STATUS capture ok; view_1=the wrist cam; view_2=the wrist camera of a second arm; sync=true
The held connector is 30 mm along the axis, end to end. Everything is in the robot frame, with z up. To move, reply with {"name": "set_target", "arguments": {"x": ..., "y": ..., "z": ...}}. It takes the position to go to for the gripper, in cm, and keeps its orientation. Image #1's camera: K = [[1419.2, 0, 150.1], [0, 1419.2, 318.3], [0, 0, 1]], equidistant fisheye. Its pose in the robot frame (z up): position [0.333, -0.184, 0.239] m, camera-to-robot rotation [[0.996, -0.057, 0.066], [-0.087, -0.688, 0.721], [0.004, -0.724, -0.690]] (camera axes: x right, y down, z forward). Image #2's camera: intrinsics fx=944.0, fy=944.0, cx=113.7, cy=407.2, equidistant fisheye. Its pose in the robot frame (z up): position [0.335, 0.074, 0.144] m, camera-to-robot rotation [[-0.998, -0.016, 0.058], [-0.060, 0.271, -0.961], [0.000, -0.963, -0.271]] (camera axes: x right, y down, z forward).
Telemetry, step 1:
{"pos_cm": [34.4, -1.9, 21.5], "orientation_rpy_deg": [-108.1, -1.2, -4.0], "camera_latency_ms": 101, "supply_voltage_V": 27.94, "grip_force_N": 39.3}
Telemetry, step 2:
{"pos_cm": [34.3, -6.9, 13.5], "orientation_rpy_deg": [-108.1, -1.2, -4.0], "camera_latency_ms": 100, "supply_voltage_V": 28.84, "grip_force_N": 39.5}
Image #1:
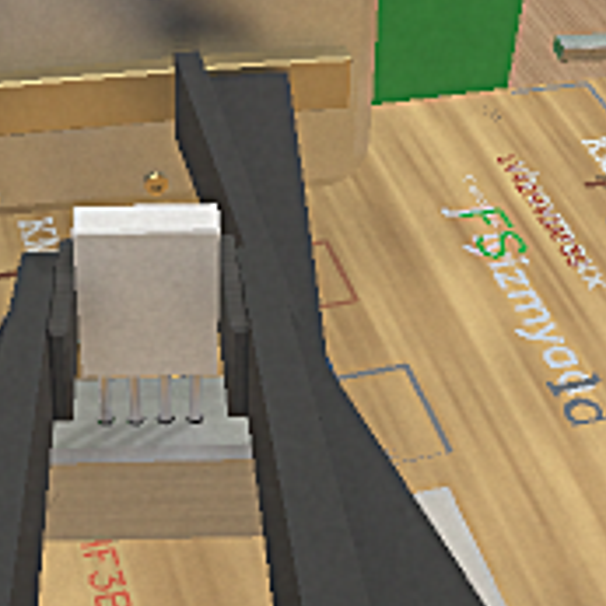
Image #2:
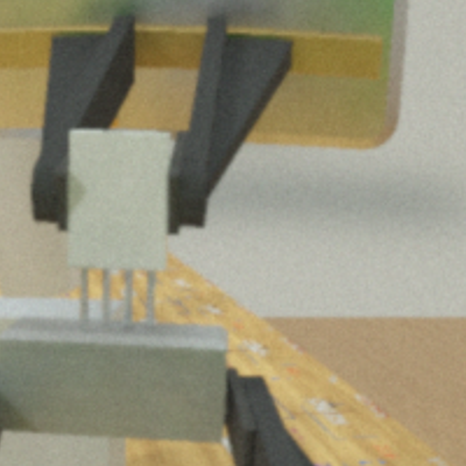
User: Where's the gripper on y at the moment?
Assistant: -6.9 cm
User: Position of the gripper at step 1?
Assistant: [34.4, -1.9, 21.5]
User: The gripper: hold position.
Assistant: {"name": "set_target", "arguments": {"x": 34.3, "y": -6.9, "z": 13.5}}
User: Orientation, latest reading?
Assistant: [-108.1, -1.2, -4.0]
